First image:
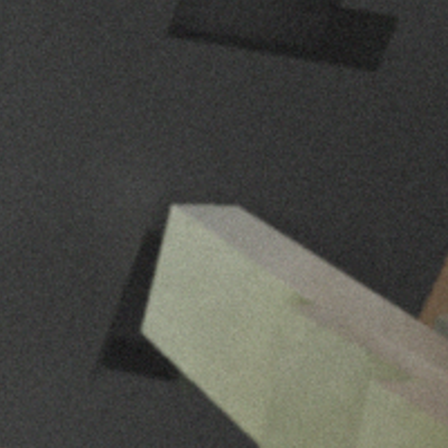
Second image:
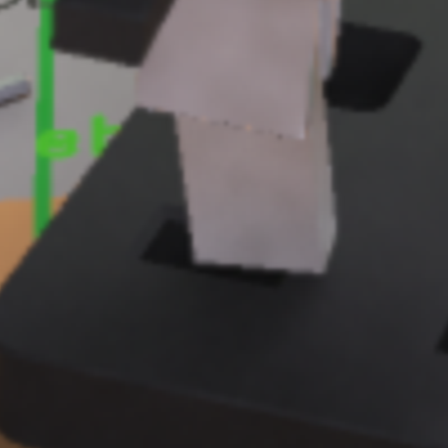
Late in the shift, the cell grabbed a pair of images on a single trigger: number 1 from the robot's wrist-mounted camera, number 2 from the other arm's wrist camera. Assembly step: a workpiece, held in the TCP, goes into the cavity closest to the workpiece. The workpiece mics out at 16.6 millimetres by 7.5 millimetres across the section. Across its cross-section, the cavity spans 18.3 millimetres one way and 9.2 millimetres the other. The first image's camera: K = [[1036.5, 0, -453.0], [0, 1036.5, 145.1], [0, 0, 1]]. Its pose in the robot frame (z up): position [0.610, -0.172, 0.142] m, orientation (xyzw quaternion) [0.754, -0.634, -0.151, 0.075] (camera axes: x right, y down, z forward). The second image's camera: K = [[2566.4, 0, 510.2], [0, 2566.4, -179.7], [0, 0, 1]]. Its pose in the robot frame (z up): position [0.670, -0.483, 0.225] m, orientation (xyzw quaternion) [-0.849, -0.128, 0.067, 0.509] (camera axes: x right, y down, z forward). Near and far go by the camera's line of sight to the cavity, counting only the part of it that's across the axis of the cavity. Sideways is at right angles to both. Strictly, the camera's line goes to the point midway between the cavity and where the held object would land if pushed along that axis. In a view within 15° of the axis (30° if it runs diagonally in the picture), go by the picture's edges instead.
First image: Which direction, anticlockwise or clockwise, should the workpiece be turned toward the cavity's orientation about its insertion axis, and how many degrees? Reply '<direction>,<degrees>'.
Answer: clockwise,7
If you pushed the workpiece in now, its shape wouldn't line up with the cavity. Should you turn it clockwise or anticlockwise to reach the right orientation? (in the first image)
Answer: Turn it clockwise.
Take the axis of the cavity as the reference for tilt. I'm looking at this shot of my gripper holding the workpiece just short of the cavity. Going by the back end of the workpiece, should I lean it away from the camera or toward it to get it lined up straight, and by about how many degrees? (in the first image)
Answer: Toward the camera, 6°
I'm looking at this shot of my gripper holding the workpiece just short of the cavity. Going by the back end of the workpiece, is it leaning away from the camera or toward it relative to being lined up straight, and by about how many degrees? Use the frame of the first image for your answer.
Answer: Away from the camera, 6°
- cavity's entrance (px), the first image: (168, 315)
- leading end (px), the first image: (187, 269)
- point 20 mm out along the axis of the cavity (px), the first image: (253, 405)
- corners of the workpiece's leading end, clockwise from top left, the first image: (170, 203), (236, 205), (202, 332), (140, 330)
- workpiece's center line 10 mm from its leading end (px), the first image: (239, 310)
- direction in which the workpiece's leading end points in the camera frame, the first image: [0.01, -0.34, 0.94]
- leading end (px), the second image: (266, 247)
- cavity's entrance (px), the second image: (217, 244)
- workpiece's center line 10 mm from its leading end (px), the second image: (259, 189)
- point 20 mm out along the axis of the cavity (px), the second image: (211, 115)
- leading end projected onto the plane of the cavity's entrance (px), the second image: (266, 252)
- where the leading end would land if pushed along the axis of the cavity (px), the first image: (184, 266)
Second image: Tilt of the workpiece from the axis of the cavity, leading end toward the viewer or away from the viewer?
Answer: away
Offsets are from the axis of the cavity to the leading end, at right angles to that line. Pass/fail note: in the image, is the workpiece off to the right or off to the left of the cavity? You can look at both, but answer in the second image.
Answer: Off to the right
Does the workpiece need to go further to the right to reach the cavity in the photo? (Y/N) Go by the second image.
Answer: N
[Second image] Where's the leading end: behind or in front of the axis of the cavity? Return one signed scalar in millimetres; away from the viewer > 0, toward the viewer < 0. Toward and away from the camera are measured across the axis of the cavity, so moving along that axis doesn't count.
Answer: -2
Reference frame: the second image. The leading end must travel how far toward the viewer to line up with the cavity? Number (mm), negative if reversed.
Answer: -2
